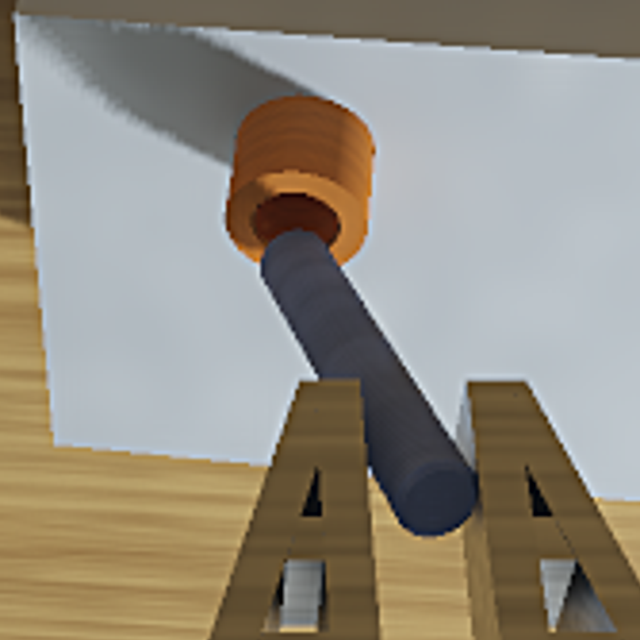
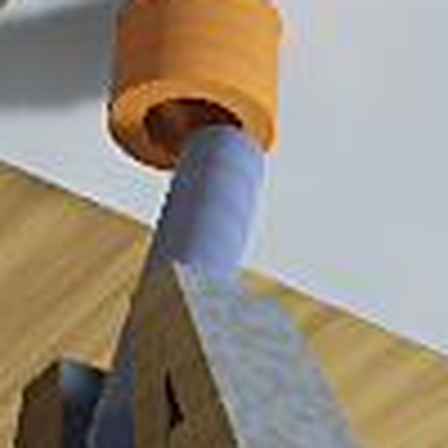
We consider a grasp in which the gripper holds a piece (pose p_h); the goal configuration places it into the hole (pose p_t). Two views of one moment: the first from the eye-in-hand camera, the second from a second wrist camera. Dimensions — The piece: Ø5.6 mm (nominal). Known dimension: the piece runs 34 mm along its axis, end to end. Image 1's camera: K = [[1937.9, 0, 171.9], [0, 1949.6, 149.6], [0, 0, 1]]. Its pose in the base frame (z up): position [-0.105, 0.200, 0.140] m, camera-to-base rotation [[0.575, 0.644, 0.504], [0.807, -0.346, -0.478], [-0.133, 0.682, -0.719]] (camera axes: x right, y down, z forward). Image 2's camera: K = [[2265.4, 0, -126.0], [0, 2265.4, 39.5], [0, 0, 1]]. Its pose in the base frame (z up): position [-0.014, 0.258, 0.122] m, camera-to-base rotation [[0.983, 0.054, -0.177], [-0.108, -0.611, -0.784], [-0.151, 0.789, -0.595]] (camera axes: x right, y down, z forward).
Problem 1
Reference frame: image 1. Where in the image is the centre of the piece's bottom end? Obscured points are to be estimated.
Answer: [293, 260]
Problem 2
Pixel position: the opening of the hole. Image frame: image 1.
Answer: [295, 224]
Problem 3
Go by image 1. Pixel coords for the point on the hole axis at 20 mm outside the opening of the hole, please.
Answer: [270, 427]
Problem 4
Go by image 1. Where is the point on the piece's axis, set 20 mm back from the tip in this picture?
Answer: [370, 387]
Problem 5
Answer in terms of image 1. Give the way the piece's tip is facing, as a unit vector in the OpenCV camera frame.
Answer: [-0.21, -0.39, 0.90]
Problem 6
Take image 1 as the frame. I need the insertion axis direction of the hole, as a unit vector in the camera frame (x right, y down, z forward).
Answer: [0.13, -0.68, 0.72]
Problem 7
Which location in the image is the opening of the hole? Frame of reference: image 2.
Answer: [190, 128]
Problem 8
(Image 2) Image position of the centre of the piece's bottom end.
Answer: [223, 159]
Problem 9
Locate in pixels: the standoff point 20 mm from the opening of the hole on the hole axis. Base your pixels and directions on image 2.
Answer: [168, 393]
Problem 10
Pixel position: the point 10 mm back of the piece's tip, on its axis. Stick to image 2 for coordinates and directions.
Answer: [202, 231]
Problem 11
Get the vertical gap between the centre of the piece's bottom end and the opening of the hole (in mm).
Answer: 1
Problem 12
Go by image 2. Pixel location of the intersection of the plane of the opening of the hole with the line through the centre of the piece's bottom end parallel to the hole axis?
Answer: [224, 143]
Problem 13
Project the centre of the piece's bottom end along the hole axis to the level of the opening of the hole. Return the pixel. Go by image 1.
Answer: [294, 248]
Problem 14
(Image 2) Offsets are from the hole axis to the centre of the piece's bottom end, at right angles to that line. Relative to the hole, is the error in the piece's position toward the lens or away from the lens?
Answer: Away from the lens
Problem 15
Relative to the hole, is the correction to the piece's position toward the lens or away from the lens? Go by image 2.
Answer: Toward the lens
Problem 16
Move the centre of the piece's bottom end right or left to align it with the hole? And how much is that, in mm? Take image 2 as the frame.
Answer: 2 mm left
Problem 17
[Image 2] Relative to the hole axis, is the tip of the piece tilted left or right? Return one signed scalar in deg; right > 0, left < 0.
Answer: +6
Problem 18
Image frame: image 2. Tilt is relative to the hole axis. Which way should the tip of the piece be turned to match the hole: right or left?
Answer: Left
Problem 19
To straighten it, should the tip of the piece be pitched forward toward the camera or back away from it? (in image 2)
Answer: The tip should be pitched forward toward the camera.
